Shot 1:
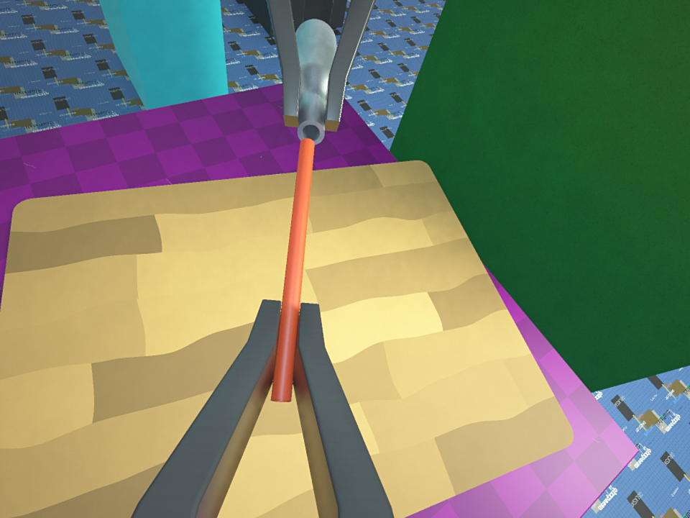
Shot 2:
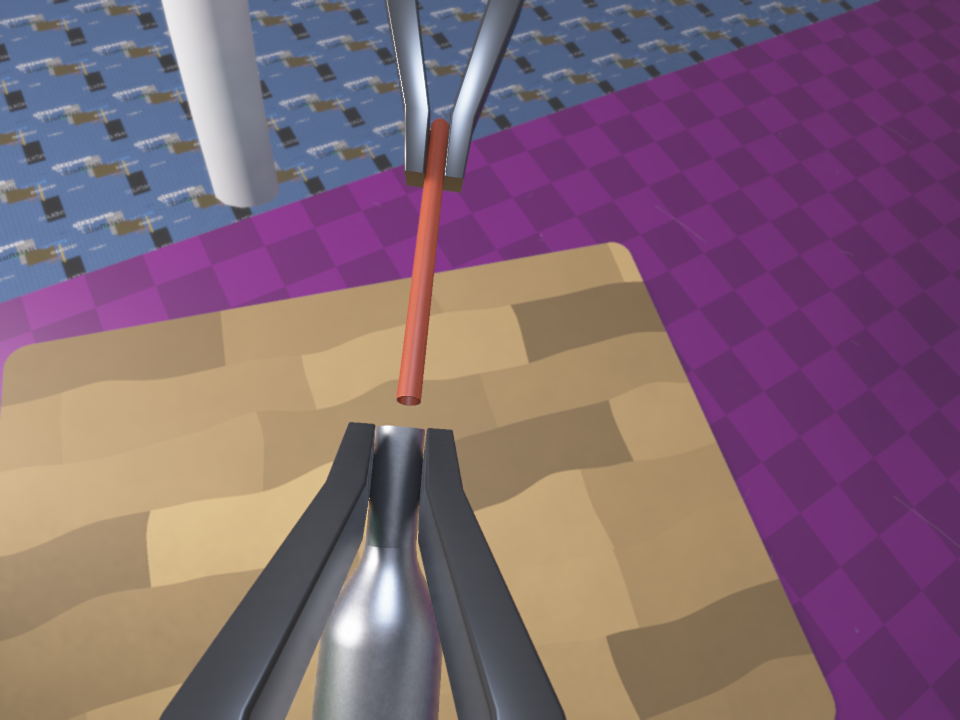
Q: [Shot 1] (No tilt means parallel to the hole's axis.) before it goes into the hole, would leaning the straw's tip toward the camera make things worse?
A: yes

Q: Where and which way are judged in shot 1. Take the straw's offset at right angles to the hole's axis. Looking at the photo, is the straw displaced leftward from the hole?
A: Yes

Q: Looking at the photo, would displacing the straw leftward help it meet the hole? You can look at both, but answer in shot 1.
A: No

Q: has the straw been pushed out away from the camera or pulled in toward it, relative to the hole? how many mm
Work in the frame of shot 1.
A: pushed out away from the camera, 1.5 mm

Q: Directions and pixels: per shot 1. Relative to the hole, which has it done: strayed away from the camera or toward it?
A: away

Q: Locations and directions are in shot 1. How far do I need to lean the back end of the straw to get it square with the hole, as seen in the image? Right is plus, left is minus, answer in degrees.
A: 2°
